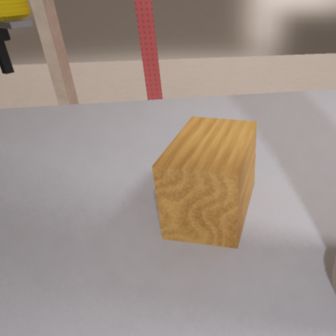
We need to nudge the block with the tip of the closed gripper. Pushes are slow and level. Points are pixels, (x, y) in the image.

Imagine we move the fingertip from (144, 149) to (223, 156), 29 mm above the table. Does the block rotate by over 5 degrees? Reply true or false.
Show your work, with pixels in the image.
In the image, it goes mostly right.
The center of mass is at (212, 176).
The push's line passes above the center of mass.
Pushing right, above the center of mass, turns it clockwise.
Answer: true
